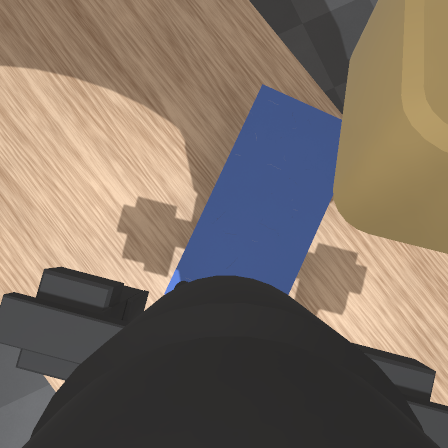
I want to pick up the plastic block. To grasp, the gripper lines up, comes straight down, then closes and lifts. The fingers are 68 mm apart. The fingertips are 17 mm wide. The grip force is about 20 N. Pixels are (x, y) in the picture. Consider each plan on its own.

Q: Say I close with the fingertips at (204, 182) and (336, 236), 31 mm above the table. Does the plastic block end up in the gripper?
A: No

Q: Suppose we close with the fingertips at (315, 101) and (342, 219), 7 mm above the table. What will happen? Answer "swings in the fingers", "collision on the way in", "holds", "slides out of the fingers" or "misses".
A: slides out of the fingers

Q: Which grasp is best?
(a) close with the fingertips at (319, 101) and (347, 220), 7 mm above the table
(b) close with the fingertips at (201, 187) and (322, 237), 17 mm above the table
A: (b)

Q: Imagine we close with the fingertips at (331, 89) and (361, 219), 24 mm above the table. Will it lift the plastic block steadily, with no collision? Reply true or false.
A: false

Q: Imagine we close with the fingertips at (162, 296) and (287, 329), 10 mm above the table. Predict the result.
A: It's held firmly, and lifts cleanly.

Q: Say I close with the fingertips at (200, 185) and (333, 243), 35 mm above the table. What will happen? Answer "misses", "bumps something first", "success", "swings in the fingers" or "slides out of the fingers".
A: misses

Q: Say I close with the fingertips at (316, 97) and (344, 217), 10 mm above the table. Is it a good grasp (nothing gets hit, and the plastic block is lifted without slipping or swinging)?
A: No

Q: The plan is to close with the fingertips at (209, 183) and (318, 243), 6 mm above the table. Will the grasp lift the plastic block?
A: Yes.

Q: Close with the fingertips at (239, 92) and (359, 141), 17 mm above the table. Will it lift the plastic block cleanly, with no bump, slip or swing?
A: Yes

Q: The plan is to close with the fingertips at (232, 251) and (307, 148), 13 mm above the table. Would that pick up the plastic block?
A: No
